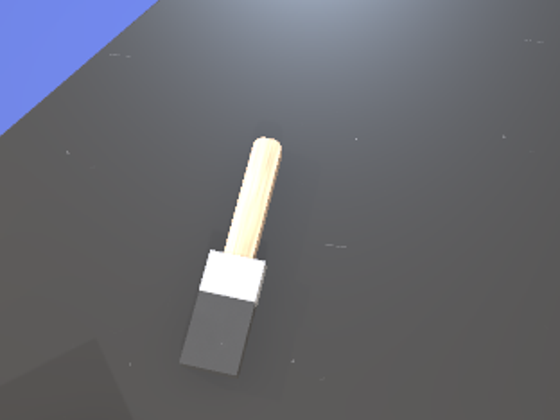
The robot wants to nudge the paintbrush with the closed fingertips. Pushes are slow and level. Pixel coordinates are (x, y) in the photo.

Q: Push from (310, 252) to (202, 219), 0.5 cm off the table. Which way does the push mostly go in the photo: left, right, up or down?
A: left

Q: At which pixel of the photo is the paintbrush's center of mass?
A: (237, 264)

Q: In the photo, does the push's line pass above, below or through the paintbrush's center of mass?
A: Above it

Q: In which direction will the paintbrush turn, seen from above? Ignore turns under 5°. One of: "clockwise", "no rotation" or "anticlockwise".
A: anticlockwise
